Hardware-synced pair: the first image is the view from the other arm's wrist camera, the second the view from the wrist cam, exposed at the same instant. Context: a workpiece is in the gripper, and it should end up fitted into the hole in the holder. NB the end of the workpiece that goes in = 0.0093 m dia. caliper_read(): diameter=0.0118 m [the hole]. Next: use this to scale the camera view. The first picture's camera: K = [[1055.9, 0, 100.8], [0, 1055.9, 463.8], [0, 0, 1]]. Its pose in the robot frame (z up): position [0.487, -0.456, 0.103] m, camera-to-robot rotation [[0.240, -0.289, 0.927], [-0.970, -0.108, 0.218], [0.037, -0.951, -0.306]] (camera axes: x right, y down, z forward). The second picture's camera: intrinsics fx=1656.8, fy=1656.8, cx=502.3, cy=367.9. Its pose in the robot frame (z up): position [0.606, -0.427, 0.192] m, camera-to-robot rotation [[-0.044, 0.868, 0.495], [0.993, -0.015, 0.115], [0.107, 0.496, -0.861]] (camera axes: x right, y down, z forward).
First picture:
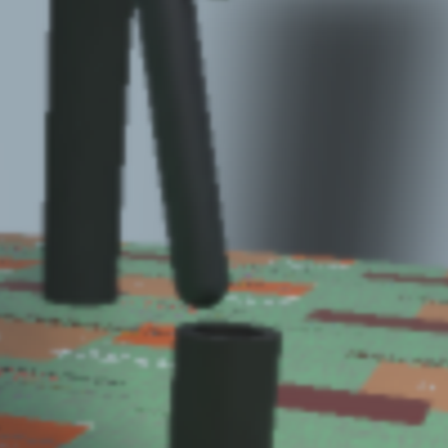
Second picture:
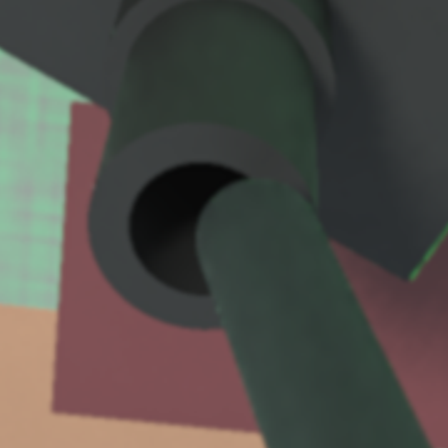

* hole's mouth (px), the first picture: (228, 330)
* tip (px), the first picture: (205, 308)
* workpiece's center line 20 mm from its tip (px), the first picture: (188, 184)
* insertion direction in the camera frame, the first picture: [-0.04, 0.95, 0.31]
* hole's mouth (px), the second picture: (203, 230)
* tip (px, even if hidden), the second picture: (248, 215)
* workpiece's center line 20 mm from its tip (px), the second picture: (302, 341)
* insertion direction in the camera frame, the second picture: [-0.11, -0.50, 0.86]
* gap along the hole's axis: 3.9 mm
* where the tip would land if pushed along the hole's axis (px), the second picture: (249, 194)
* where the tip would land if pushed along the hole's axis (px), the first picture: (203, 332)
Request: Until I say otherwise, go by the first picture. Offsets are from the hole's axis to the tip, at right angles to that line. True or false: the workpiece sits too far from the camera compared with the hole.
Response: False
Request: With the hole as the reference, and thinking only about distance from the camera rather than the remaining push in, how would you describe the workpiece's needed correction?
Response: Further from the camera
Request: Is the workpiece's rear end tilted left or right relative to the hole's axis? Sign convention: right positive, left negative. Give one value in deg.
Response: -11
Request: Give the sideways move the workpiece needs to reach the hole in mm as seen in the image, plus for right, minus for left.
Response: +4.1 mm
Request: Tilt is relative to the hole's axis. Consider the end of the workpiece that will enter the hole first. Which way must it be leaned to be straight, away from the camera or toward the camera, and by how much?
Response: Away from the camera, 2°
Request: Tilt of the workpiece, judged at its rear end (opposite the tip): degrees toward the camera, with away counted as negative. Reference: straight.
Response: -2°
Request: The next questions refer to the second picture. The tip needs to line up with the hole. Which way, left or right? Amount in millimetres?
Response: 3.3 mm left
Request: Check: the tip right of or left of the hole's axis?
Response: right
